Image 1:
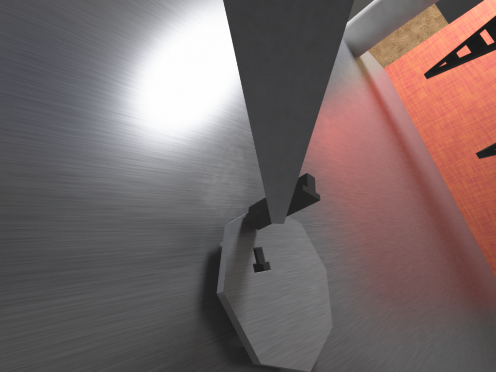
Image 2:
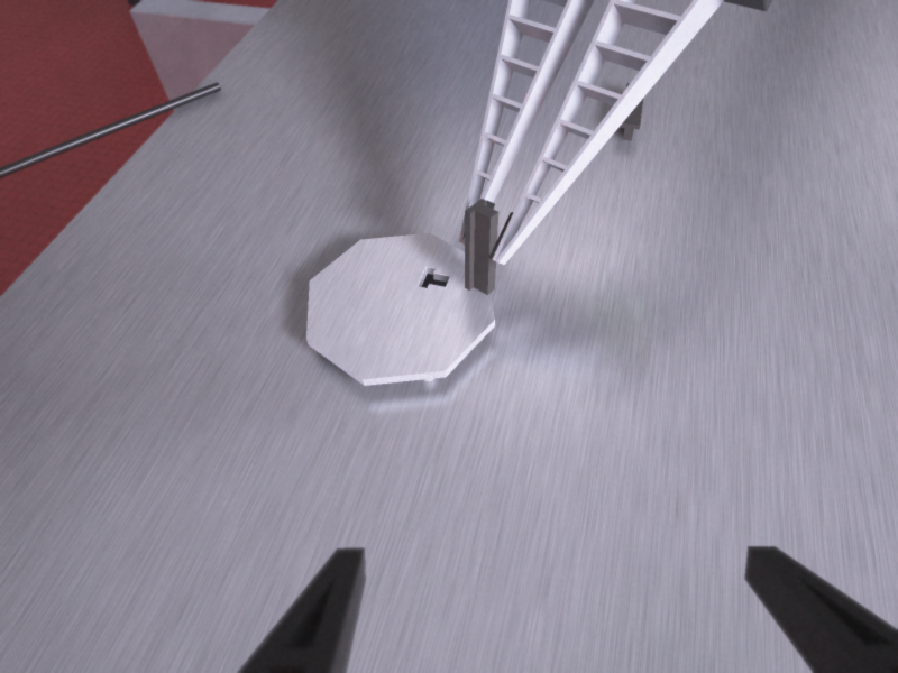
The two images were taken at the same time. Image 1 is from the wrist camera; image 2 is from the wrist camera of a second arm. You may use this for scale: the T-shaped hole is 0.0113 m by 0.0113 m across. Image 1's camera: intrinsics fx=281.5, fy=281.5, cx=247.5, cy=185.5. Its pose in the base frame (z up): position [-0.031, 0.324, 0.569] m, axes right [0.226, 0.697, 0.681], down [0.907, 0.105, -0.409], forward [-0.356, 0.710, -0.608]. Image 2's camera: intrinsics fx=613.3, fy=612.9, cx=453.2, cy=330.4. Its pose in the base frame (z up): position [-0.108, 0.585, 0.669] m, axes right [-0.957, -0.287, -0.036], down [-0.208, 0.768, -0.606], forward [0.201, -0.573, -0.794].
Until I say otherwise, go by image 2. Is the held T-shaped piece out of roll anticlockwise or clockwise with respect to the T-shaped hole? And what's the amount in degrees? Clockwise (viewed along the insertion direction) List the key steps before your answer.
Across its tip, its midline runs from x=472, y=281 to x=491, y=292
Matched to the T-shaped hole, that would run from x=470, y=284 to x=493, y=289
So it's rolled about 24° clockwise
=> 24° clockwise
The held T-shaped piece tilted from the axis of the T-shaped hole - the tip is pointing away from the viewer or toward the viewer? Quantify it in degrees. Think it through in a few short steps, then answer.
If it were straight, the held T-shaped piece would be seen about 41° from end-on
It's seen about 47° from end-on
Its back end leans 47 - 41 = 6° away from the viewer, so its tip points toward the viewer
=> 6° toward
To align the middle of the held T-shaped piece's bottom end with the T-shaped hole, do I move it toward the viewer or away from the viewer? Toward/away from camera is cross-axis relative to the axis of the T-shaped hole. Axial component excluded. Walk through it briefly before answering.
Image 2: tip at x=481, y=286, T-shaped hole at x=435, y=278
Image 1: tip at x=251, y=217, T-shaped hole at x=260, y=259
Let g be the gap along the axis, d the offset away from image 2's camera, and s the offset to the right in image 2
s ≈ 19.1 mm
In image 2 it looks -4.9 mm out along the axis: 0.67 g + 0.74 d - 0.04 s = -4.9
In image 1 it looks 2.5 mm out along the axis: 0.75 g - 0.65 d - 0.12 s = 2.5
Solving: g = 0.9 mm, d = -6.4 mm
=> away
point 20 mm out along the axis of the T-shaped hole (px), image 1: x=293, y=247
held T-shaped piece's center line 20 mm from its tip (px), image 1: x=279, y=202
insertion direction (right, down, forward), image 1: [-0.68, 0.41, 0.61]
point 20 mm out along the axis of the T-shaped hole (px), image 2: x=431, y=244
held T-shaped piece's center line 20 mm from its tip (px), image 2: x=482, y=248
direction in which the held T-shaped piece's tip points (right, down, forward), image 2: [0.01, 0.68, 0.73]
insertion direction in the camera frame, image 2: [0.04, 0.61, 0.79]
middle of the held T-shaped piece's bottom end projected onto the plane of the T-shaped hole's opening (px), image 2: x=481, y=288
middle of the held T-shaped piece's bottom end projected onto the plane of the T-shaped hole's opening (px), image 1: x=250, y=218
